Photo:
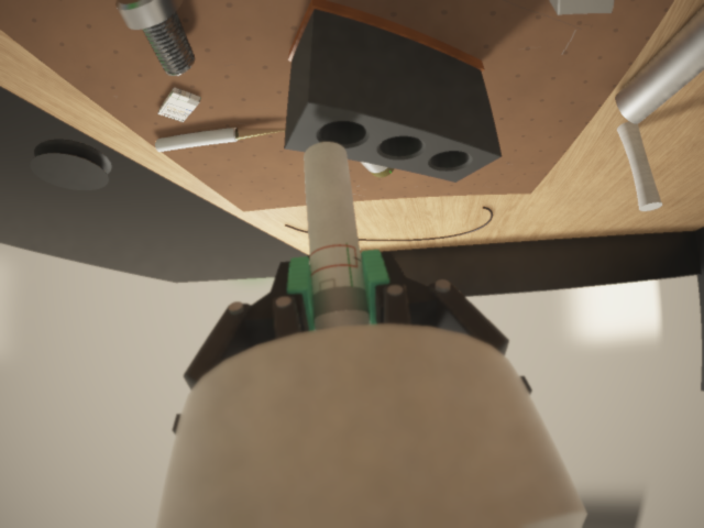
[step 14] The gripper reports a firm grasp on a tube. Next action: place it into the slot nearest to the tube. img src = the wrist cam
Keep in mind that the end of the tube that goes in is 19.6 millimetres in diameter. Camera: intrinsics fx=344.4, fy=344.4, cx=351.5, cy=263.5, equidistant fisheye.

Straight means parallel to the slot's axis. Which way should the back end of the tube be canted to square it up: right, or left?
It should be canted left.

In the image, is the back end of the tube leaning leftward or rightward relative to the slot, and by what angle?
Rightward, 5°

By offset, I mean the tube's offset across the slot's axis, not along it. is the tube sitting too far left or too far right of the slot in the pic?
too far left

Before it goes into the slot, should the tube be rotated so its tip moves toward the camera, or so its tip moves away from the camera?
It should be rotated so its tip moves toward the camera.
